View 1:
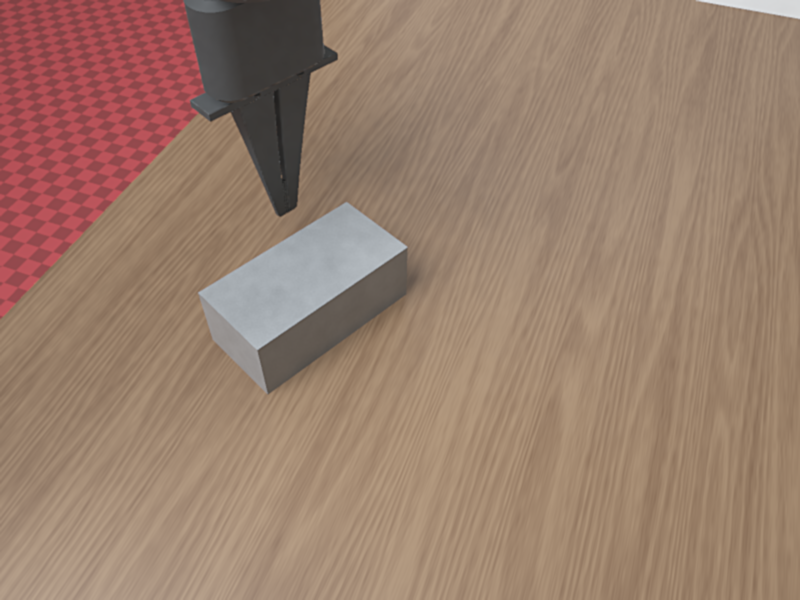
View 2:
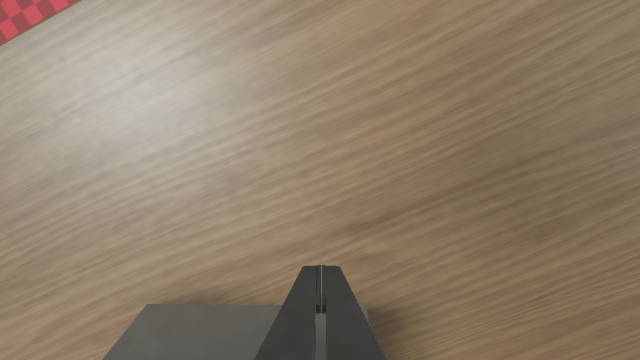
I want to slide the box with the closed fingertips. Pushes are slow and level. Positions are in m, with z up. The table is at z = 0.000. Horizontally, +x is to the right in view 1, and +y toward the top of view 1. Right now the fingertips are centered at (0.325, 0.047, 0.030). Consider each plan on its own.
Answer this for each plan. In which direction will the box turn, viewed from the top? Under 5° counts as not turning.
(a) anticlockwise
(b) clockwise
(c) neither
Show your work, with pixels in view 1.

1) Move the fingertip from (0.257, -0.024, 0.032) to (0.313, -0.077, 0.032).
Center of mass: (309, 293)
Path: (177, 279) to (247, 341)
Looking along the push, its line passes 0.058 m right of the center of mass.
Pushing on the right turns it counterclockwise.
Answer: a

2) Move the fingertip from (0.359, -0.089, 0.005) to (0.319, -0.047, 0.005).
Center of mass: (309, 293)
Path: (322, 381) to (269, 331)
Looking along the push, its line passes 0.032 m left of the center of mass.
Pushing on the left turns it clockwise.
Answer: b

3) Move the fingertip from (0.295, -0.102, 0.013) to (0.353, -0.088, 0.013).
Center of mass: (309, 293)
Path: (219, 391) to (312, 373)
Looking along the push, its line passes 0.058 m right of the center of mass.
Pushing on the right turns it counterclockwise.
Answer: a

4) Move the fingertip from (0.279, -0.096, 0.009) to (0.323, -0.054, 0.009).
Center of mass: (309, 293)
Path: (197, 386) to (272, 334)
The line of the push goes through the center of mass.
That leaves almost no lever to turn it.
Answer: c

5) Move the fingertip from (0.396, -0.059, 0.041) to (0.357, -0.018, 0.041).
Center of mass: (309, 293)
Path: (379, 312) to (322, 265)
Looking along the push, its line passes 0.015 m right of the center of mass.
Pushing on the right turns it counterclockwise.
Answer: a

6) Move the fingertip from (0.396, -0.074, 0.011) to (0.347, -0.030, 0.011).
Center of mass: (309, 293)
Path: (378, 357) to (311, 306)
The line of the push goes through the center of mass.
That leaves almost no lever to turn it.
Answer: c
